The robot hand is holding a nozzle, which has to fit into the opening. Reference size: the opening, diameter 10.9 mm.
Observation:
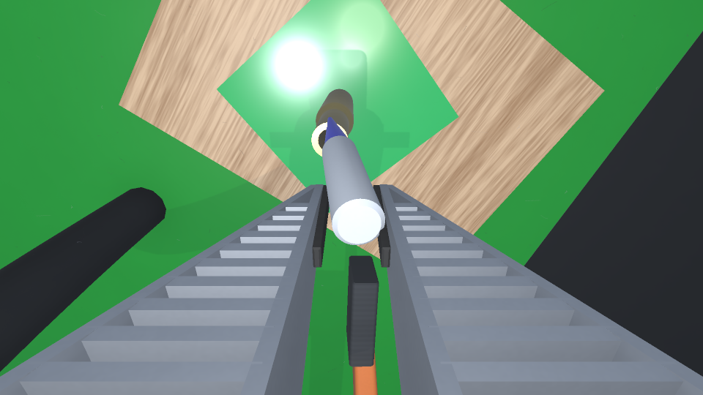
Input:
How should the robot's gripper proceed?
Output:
Tilt the nozzle's tail end 7° left and 5° toward the top of the picture, pivoting on its tip. Shift the nozzle 1.1 mm left and 11.8 mm toward the bottom of the picture. Then slide it straight in.
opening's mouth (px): (329, 140)
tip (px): (330, 119)
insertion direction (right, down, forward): [0.00, -0.38, 0.93]
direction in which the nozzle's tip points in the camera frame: [-0.12, -0.45, 0.89]

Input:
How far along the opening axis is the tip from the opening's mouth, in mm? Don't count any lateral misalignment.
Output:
Unclear when looking along the axis: roughly 1 to 18 mm. A side view would settle it.
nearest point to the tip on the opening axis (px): (328, 147)
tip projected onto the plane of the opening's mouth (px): (331, 114)
